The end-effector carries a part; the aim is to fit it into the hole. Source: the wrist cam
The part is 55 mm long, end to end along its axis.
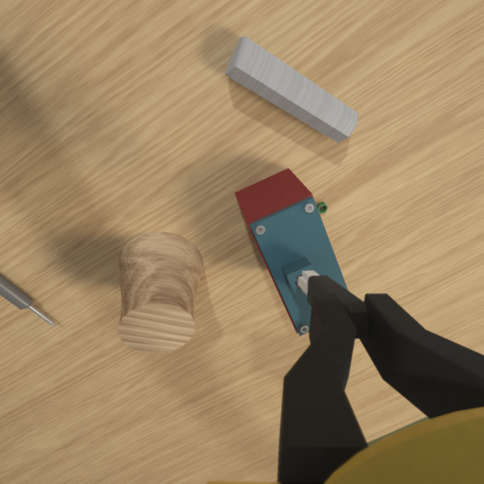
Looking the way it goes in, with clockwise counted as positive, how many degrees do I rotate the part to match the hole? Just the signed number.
-24.7
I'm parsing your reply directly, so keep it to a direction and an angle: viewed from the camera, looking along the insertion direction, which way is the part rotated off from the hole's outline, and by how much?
clockwise 24.7°
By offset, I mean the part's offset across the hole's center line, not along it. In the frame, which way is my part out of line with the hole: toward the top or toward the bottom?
top
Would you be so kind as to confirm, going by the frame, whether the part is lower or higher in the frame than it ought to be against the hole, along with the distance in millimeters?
Higher, 13.6 mm
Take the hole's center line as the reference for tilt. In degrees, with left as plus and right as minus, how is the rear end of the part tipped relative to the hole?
-5.1°
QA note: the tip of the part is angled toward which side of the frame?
Left
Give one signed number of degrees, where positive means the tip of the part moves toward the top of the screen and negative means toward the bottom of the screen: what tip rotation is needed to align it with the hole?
4.7
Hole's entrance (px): [304, 282]
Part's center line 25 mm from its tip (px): [325, 296]
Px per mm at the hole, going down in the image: 1.4
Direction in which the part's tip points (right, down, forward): [-0.14, -0.19, 0.97]
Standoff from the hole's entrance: 28.0 mm
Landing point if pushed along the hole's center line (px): [296, 263]
